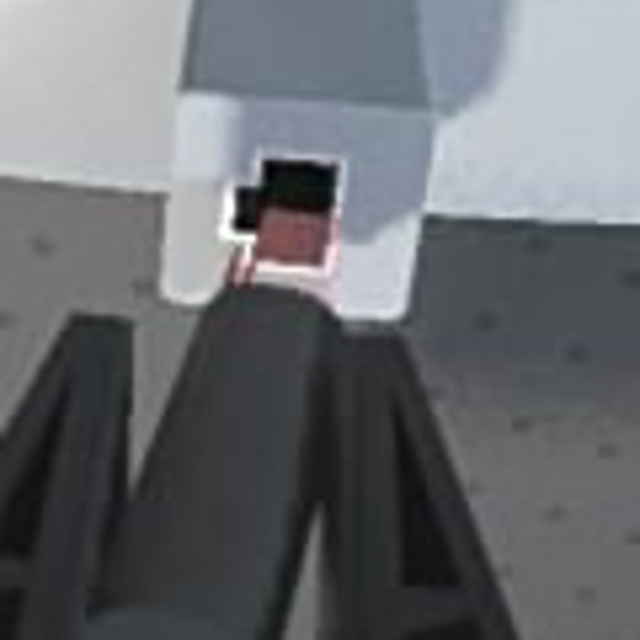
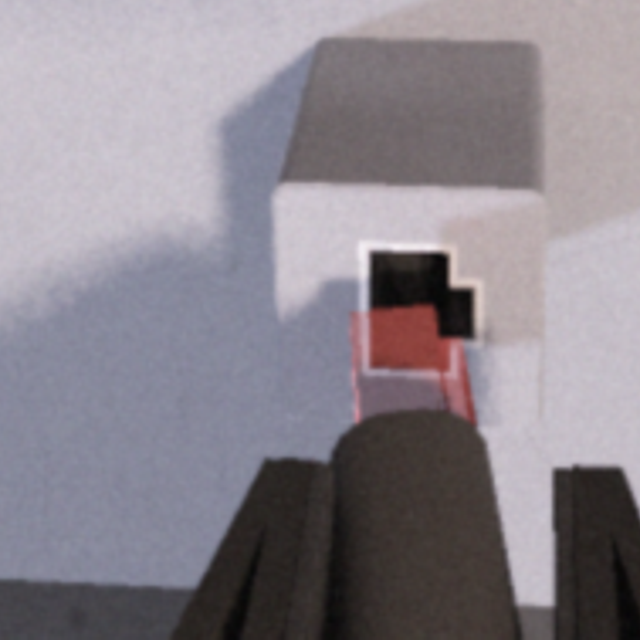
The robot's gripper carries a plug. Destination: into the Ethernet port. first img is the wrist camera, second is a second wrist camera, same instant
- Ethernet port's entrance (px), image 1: [294, 214]
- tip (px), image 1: [300, 268]
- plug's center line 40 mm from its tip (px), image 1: [199, 597]
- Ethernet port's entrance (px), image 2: [408, 310]
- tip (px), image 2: [394, 366]
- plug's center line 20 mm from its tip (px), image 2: [416, 560]
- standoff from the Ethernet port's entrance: 7.8 mm
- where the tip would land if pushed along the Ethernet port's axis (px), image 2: [401, 308]
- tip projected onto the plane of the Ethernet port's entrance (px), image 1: [301, 216]

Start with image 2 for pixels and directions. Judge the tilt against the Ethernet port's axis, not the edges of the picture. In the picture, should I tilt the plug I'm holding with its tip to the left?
No

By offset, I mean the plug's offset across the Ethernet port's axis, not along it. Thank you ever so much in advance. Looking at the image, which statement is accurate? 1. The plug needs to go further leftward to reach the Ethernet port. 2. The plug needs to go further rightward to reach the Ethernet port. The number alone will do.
2

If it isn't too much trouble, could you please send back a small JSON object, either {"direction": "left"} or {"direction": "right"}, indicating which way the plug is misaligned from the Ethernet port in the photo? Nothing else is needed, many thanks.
{"direction": "left"}

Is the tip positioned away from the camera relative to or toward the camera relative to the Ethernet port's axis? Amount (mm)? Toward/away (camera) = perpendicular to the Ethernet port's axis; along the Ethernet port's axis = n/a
toward, 0.1 mm

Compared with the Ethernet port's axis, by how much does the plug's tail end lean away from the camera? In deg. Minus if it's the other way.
2

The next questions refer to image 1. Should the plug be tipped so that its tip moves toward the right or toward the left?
Its tip should move toward the left.

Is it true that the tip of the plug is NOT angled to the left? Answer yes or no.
yes
